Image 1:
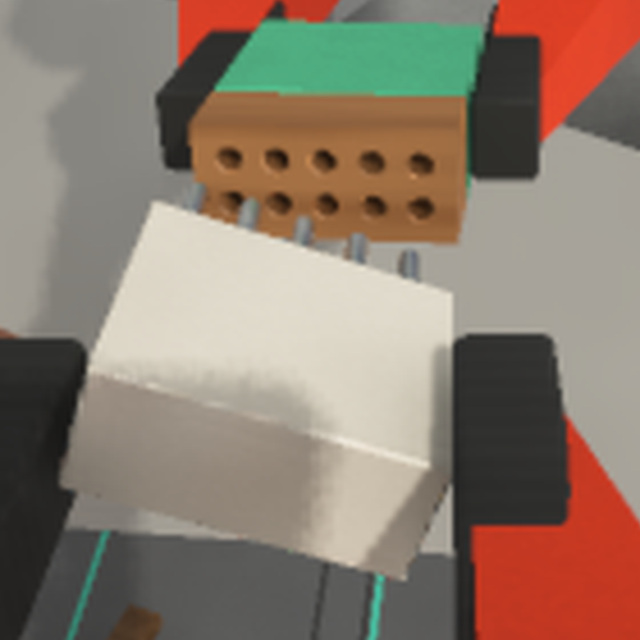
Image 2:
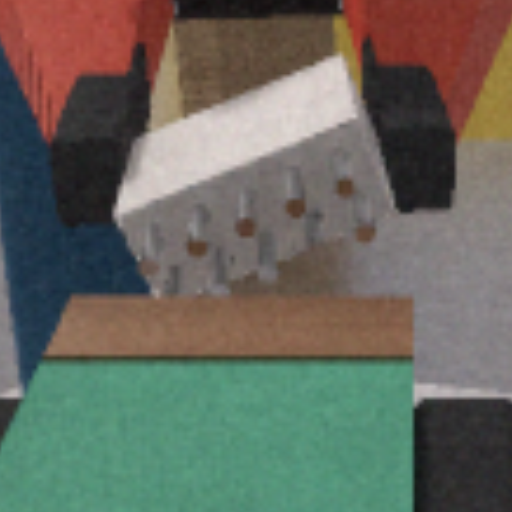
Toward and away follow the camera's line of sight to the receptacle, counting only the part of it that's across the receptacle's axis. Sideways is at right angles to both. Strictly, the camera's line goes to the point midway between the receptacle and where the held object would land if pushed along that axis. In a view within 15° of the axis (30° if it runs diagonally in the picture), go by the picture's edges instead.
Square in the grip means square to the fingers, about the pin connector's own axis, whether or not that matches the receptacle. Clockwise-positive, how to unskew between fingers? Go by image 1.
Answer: -21°
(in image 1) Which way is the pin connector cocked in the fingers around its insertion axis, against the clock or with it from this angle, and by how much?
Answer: With the clock, 21°
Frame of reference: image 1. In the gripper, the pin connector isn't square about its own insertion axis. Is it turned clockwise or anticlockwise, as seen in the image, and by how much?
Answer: clockwise, 21°
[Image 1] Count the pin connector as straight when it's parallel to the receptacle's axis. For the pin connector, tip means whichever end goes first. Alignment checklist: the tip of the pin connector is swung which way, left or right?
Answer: left
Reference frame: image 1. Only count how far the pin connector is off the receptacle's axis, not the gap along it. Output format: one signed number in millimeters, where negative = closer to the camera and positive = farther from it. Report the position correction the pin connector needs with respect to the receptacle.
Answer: 2.2
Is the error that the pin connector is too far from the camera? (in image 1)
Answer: No
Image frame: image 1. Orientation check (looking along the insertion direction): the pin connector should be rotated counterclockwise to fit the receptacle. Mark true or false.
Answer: True
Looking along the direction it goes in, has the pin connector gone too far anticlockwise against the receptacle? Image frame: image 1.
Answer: No
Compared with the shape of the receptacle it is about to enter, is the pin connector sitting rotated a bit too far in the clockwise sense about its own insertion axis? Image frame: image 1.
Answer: Yes
